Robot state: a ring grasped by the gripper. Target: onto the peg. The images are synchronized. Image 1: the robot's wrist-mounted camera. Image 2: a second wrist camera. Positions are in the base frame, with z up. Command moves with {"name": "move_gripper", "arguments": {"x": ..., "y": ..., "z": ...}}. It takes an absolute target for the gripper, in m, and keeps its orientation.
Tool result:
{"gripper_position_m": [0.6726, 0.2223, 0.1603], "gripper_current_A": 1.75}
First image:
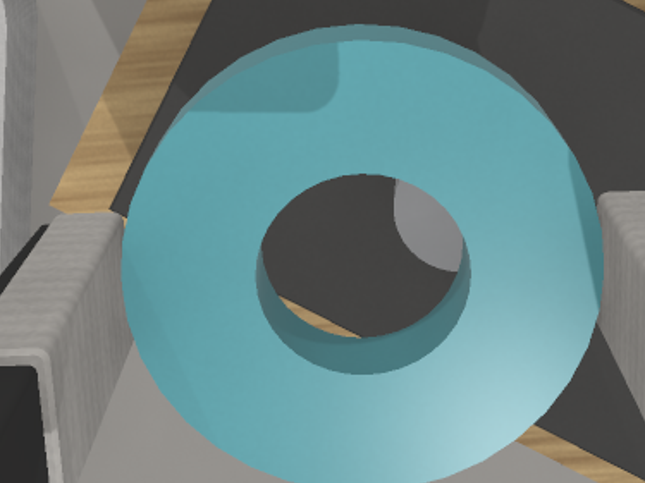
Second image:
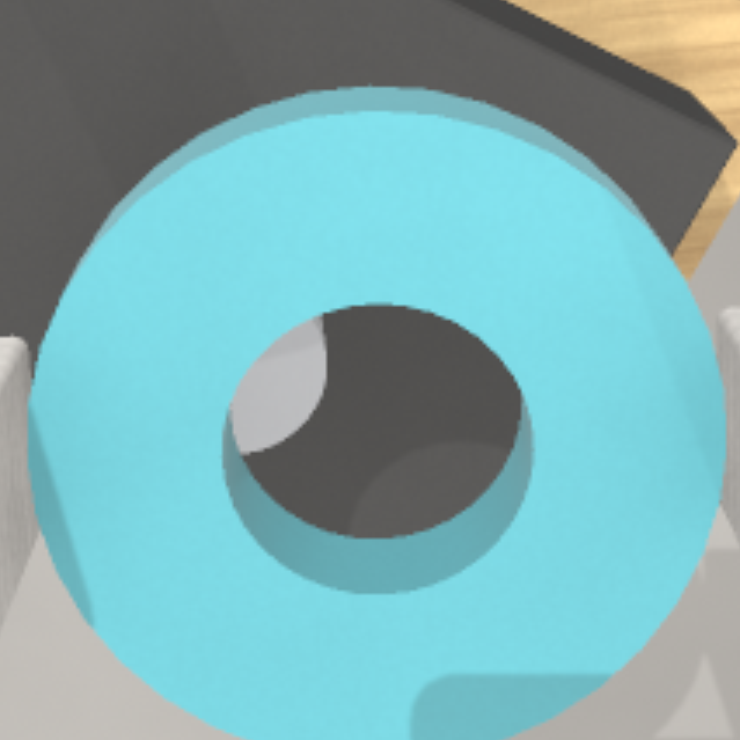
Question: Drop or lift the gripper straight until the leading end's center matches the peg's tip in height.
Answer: {"name": "move_gripper", "arguments": {"x": 0.6726, "y": 0.2223, "z": 0.1480}}
